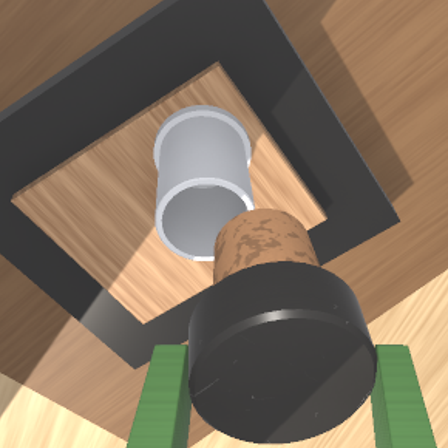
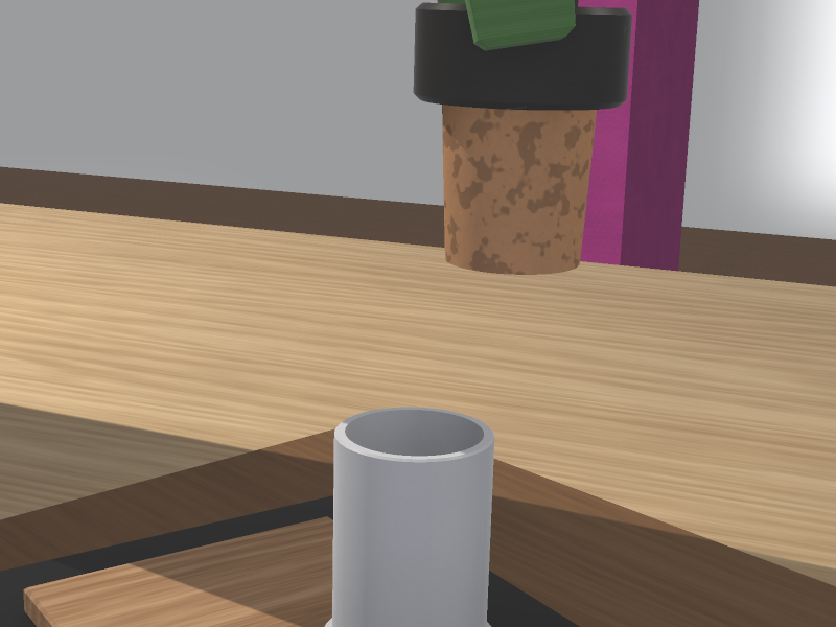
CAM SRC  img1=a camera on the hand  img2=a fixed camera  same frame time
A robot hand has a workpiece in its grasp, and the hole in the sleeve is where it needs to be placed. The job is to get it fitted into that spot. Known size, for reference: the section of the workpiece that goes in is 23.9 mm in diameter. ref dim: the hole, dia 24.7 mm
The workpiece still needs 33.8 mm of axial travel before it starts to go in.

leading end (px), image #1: (262, 248)
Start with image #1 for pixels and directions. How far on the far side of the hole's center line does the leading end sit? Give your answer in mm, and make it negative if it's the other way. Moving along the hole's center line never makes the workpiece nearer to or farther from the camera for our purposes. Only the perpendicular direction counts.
-13.8
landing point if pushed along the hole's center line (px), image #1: (249, 174)
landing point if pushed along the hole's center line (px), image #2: (503, 457)
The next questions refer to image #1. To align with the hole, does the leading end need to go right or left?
left
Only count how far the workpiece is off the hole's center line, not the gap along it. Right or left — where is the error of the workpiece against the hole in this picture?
Right
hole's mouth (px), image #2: (414, 431)
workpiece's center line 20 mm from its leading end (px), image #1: (272, 307)
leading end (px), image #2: (512, 260)
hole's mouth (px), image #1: (206, 221)
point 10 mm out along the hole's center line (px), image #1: (207, 242)
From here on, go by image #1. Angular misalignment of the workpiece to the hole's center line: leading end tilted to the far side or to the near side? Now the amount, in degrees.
0°
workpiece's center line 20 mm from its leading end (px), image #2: (517, 136)
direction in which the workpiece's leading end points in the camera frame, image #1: [-0.13, -0.53, 0.84]
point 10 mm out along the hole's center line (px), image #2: (415, 377)
